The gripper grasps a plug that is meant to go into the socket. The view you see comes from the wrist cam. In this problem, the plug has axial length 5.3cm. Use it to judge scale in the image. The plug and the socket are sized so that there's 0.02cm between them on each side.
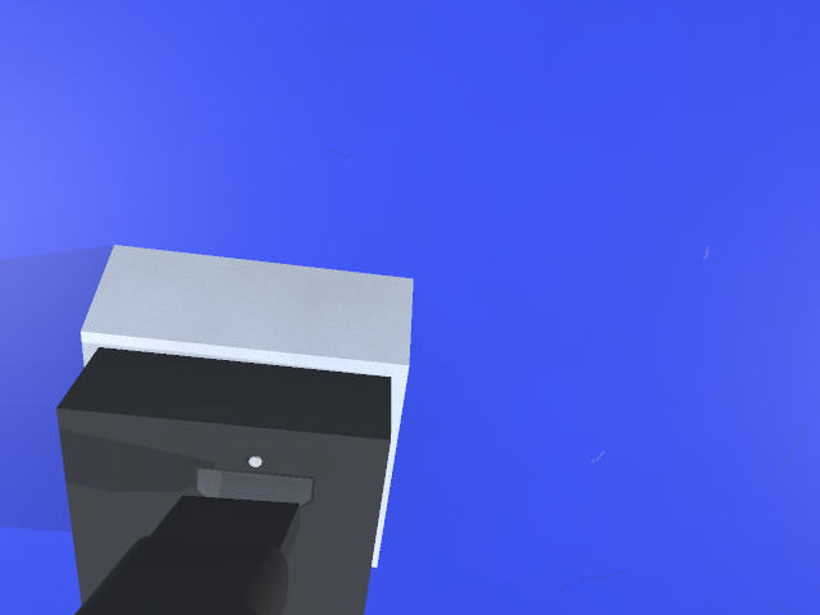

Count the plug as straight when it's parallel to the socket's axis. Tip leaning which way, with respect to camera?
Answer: Away from the camera.
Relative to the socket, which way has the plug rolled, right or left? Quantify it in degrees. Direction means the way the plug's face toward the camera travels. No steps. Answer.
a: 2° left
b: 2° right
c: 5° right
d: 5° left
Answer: d
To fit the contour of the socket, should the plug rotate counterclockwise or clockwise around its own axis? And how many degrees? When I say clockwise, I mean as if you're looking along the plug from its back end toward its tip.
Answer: clockwise, 5°
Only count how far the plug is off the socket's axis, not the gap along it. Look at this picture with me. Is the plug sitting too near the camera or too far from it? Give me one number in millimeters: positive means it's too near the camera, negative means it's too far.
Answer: +0.8 mm
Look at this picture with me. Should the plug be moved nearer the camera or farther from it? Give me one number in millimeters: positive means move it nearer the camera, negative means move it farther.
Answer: -0.8 mm
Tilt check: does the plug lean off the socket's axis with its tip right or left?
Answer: right
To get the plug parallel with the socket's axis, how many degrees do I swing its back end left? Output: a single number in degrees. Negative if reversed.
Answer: -9
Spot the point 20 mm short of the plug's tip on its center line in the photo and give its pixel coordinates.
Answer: (198, 594)
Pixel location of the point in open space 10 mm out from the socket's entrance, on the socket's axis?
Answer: (243, 536)
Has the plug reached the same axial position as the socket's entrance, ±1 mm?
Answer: no
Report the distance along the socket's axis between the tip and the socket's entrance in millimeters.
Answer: 7.5 mm
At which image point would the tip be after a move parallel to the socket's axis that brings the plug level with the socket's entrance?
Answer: (250, 486)
